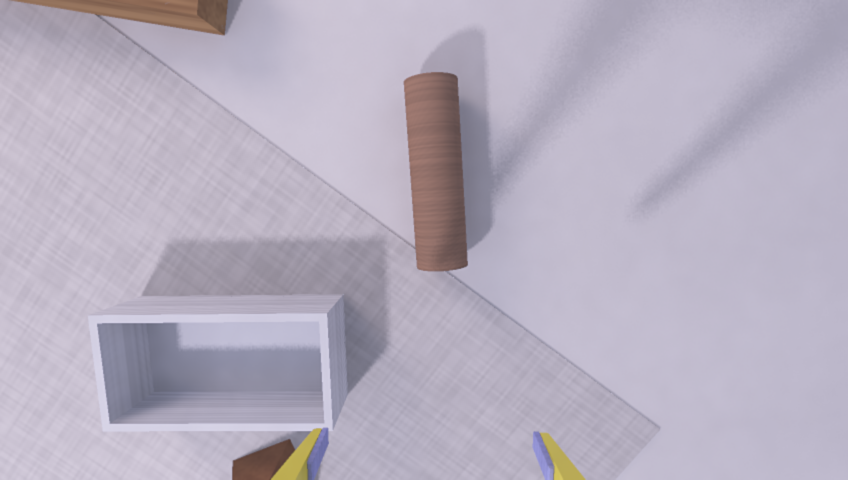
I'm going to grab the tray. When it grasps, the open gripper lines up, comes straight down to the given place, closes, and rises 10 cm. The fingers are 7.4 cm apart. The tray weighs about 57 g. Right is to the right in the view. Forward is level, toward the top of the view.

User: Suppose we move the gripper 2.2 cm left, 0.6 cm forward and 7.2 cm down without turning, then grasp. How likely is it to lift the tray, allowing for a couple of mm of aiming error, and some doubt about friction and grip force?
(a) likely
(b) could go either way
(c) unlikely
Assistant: a
